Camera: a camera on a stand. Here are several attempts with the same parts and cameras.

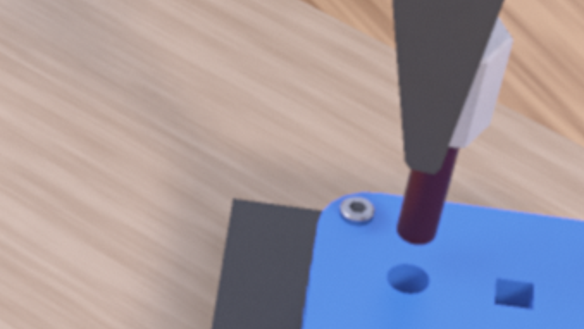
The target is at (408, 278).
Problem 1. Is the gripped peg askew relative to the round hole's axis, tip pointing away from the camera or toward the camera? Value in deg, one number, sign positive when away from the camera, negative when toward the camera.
5

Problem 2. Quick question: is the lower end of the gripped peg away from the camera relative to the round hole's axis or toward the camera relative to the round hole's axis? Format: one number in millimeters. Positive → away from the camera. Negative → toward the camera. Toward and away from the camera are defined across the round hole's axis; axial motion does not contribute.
4
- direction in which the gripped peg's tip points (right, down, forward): [0.01, 0.62, 0.78]

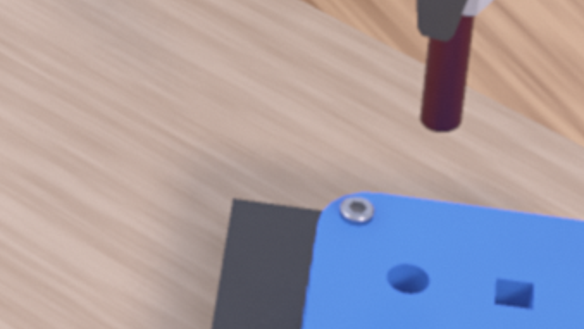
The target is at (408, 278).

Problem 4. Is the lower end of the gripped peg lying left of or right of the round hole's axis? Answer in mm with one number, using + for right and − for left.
0

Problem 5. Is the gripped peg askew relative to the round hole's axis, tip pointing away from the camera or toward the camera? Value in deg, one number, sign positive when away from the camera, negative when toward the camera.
2

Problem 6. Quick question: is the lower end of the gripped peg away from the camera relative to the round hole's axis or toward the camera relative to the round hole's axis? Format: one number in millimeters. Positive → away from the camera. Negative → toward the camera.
11
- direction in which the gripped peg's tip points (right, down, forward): [0.09, 0.68, 0.72]

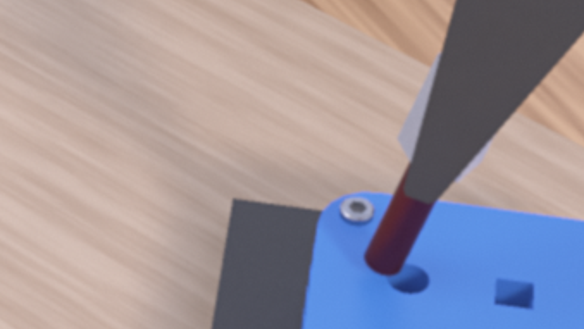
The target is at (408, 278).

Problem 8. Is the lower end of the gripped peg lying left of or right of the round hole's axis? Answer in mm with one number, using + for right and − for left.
-4

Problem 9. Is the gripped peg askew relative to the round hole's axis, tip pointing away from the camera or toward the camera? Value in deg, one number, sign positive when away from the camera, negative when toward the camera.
2

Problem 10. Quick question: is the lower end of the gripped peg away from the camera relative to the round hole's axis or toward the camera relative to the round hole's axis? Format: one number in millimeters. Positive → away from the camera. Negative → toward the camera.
0
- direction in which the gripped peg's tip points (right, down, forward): [-0.15, 0.62, 0.77]

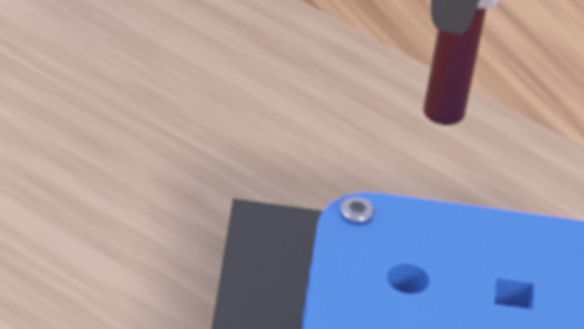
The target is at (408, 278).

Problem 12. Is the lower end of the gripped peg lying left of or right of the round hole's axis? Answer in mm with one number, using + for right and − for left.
0

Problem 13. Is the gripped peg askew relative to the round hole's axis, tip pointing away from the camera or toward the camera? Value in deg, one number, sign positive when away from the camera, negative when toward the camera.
2

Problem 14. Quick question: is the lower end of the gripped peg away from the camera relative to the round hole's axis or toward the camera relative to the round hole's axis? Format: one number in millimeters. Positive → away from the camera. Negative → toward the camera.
7
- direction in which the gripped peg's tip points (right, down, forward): [0.04, 0.67, 0.74]

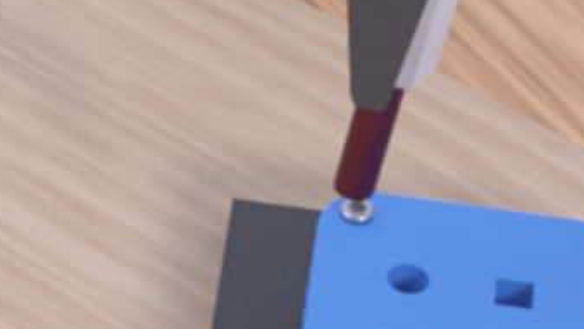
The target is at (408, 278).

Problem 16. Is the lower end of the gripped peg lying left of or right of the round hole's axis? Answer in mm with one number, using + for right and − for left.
-10

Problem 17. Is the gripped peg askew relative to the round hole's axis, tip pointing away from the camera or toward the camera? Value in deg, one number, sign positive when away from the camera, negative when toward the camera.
1

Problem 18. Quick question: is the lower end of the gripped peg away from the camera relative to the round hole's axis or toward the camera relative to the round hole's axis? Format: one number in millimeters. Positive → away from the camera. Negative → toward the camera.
-3
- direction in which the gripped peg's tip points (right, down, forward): [-0.05, 0.67, 0.74]

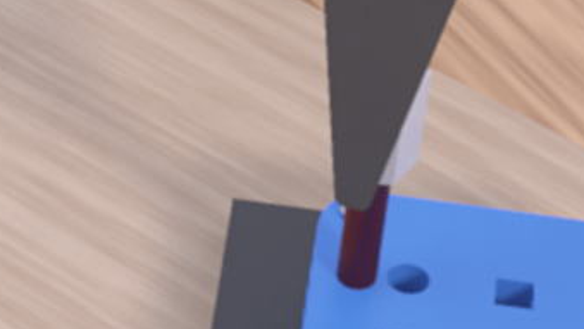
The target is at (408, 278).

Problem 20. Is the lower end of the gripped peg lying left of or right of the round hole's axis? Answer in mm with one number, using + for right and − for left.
-7

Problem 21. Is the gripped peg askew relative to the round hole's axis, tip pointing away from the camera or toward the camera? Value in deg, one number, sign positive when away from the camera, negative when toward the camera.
2
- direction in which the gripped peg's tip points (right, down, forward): [0.05, 0.68, 0.73]

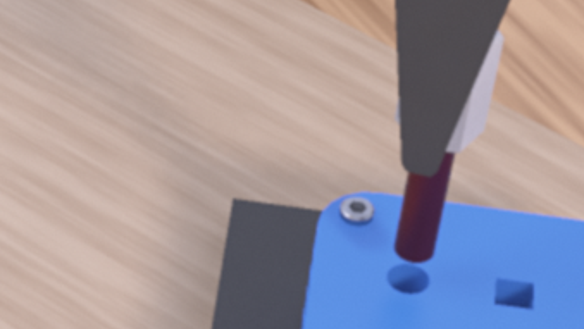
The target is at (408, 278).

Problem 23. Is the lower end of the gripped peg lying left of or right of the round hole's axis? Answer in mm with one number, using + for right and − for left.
0

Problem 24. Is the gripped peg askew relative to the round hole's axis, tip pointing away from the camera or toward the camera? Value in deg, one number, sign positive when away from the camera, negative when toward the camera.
0

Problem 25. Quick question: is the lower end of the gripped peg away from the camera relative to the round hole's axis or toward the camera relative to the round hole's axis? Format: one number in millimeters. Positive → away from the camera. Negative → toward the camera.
0
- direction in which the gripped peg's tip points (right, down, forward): [0.02, 0.70, 0.72]

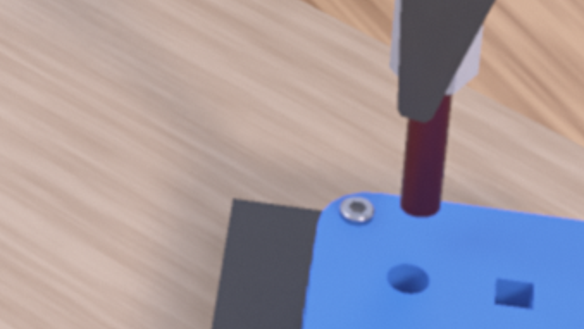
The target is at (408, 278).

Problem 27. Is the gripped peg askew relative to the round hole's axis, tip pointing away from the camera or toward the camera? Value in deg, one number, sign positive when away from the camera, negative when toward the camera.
-4

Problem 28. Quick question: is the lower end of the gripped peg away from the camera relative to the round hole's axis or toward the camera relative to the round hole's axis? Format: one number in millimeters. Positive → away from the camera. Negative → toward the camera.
8
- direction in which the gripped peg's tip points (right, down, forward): [0.07, 0.76, 0.65]
